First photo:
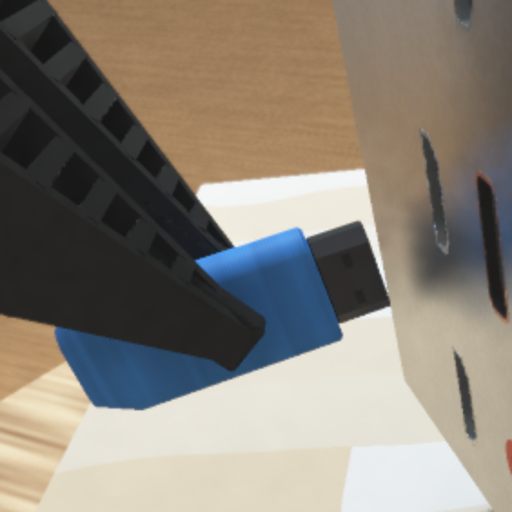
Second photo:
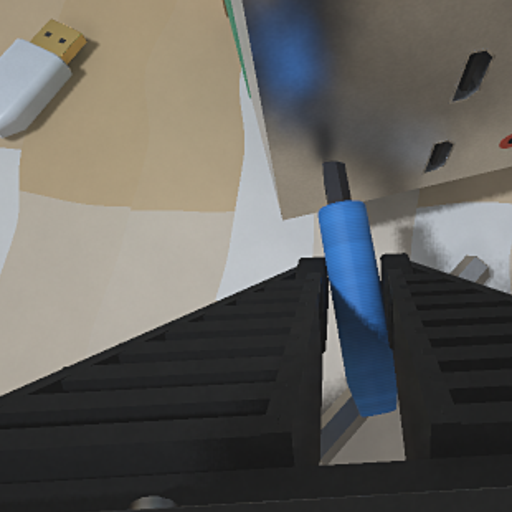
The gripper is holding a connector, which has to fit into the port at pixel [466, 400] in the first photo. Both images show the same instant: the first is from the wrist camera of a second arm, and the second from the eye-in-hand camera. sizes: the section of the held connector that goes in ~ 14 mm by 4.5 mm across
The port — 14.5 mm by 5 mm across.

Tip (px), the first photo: [377, 265]
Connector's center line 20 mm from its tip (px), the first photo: [256, 306]
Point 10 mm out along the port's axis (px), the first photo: [402, 419]
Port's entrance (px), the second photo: [439, 156]
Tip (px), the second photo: [333, 172]
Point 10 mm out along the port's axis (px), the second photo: [452, 193]
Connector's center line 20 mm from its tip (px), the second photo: [350, 265]
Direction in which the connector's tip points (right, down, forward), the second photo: [-0.19, -0.96, 0.20]
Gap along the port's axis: 4 mm
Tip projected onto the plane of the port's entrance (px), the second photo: [329, 157]
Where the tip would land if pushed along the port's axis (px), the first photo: [398, 260]
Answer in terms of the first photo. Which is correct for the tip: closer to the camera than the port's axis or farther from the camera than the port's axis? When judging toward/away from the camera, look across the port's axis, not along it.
Farther
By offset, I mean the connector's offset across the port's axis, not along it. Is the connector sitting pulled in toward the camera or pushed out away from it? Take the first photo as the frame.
Pushed out away from the camera, 19 mm.
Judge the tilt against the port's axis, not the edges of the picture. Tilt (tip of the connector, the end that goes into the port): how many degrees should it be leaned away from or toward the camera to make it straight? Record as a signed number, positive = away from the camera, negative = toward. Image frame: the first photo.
8°
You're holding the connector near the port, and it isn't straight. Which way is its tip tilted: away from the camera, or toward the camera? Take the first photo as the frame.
toward
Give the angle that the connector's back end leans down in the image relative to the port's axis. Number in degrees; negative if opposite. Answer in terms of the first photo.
+5
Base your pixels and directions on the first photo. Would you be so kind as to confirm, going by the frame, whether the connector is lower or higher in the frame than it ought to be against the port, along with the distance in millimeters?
Higher, 23 mm
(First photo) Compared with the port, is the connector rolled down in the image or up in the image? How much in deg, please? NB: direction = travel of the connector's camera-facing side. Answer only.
3° up
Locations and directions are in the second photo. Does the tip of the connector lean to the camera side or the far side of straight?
It leans to the camera side, by 6°.
